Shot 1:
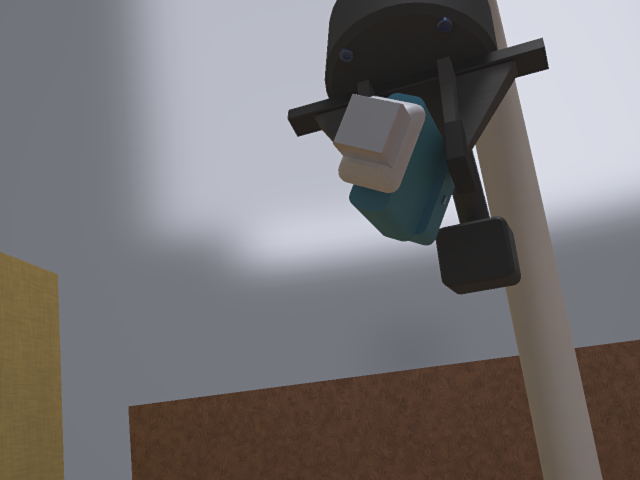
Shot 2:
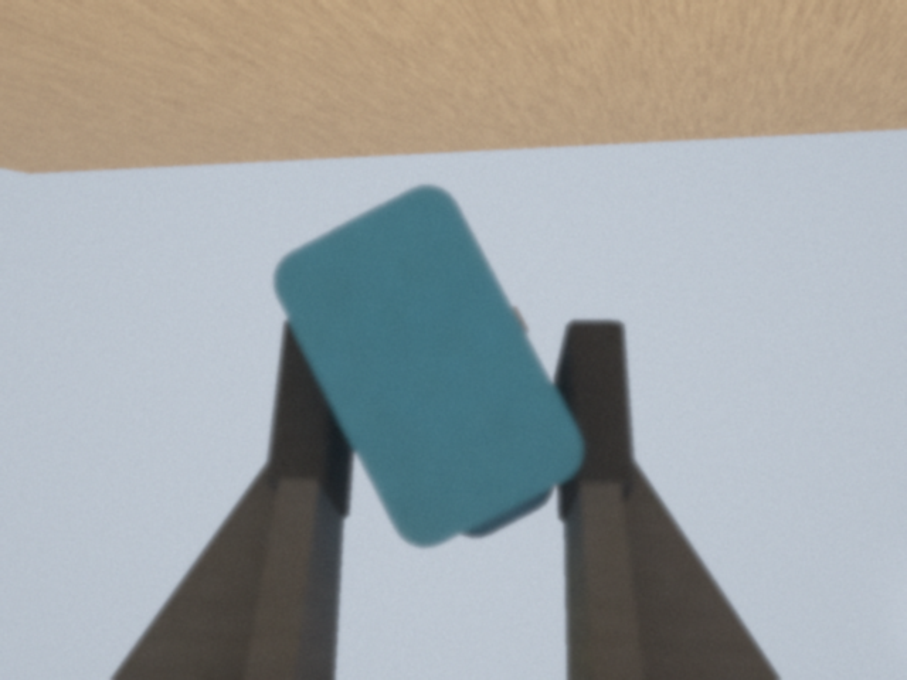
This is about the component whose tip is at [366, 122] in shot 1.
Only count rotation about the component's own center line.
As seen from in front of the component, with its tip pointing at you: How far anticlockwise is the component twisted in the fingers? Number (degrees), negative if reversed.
-28.1
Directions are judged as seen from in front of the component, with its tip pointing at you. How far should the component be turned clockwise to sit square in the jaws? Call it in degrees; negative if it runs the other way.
-28.1
